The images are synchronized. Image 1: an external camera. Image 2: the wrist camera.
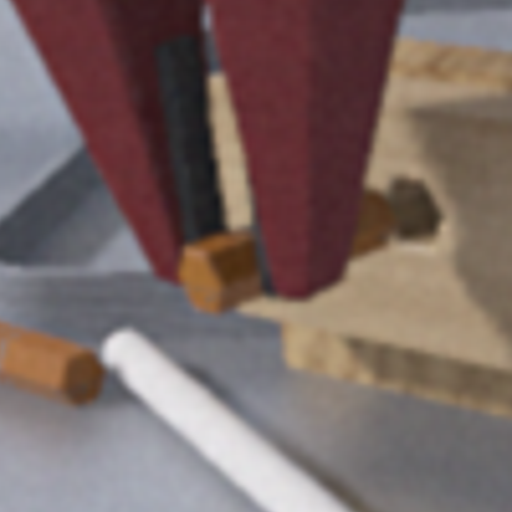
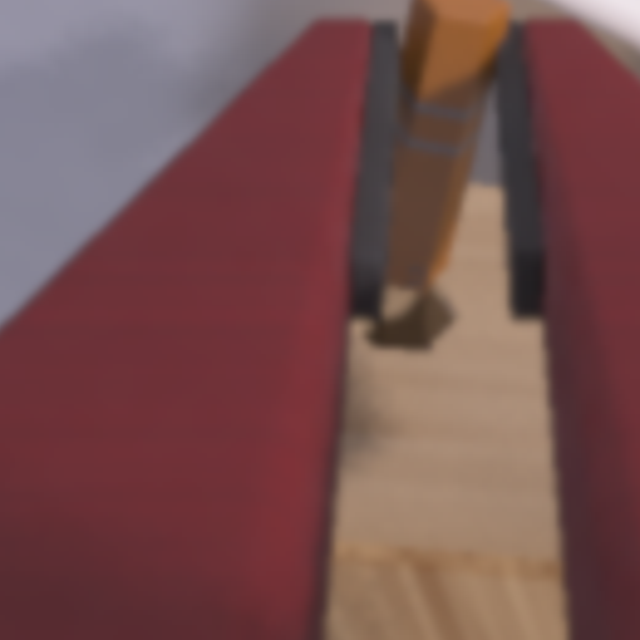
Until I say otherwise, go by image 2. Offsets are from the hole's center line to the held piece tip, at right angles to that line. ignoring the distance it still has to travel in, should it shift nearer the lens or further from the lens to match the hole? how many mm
further from the lens, 2.2 mm
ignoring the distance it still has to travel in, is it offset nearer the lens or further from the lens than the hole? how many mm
nearer the lens, 2.2 mm
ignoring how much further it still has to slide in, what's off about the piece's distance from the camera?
it's too close
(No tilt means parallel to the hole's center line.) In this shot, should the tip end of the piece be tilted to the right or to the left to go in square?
It should be tilted to the right.
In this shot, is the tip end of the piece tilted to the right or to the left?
It's tilted to the left.
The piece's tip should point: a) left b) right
b
